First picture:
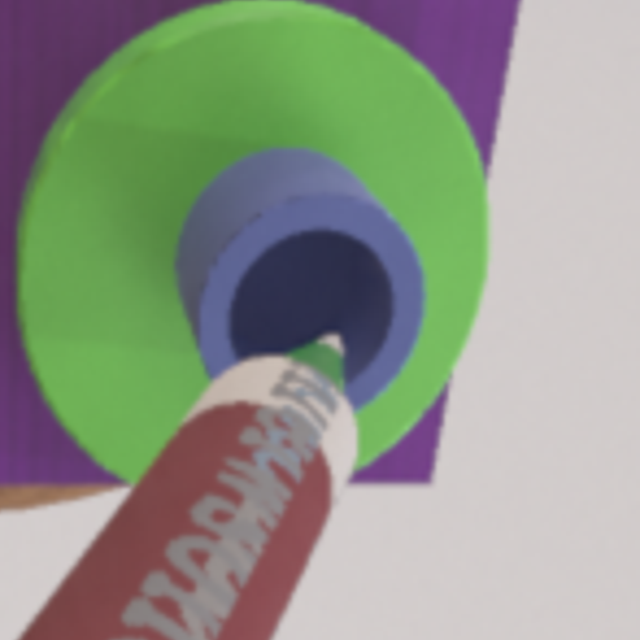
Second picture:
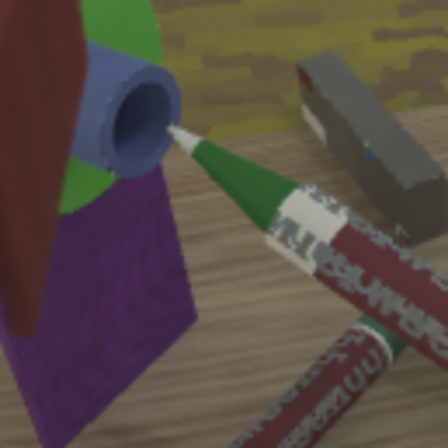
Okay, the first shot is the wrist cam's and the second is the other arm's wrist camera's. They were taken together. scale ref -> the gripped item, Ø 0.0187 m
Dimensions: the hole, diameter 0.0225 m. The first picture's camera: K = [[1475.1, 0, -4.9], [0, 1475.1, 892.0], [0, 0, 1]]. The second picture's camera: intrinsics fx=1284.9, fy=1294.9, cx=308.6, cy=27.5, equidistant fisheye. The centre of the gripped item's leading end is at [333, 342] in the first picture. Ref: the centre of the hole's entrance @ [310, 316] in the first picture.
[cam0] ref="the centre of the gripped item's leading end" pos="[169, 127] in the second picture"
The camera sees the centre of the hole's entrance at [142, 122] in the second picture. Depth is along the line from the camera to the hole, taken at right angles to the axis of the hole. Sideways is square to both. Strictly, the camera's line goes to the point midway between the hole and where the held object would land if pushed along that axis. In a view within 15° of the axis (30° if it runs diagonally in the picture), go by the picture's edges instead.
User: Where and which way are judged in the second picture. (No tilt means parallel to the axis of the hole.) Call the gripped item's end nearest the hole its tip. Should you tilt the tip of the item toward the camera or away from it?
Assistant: away
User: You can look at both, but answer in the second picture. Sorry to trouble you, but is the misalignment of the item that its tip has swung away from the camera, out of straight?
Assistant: No
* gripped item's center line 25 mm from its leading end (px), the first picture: [296, 402]
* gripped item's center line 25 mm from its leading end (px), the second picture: [244, 181]
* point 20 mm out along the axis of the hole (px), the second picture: [199, 145]
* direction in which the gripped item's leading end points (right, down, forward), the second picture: [-0.79, -0.51, 0.33]
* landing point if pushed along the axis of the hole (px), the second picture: [143, 117]
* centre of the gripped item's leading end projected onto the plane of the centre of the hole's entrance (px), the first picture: [320, 321]
